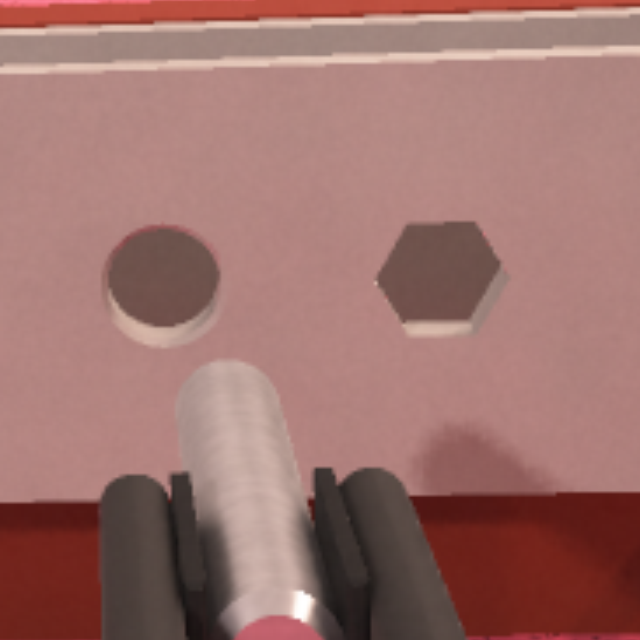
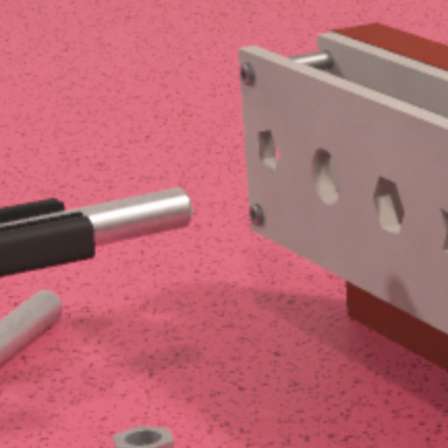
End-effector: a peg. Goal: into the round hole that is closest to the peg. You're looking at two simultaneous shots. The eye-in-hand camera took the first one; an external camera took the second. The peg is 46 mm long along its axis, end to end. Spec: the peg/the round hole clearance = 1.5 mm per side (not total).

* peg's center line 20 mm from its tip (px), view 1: (245, 498)

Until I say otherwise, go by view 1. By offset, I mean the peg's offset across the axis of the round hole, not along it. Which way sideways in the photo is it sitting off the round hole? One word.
right

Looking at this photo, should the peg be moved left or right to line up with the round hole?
It should be moved left.
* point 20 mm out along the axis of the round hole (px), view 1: (173, 348)
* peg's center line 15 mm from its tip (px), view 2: (126, 219)
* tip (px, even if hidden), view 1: (226, 405)
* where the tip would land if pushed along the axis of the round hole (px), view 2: (333, 175)
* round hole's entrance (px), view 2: (325, 176)

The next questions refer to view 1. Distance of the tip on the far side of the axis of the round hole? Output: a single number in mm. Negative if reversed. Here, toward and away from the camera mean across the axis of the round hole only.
-0.6
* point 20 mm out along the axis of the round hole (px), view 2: (250, 192)
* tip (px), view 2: (186, 206)

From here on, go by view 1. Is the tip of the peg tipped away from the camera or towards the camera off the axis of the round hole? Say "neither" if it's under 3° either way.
neither
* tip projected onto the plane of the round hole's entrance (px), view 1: (200, 275)
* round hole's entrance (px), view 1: (164, 286)
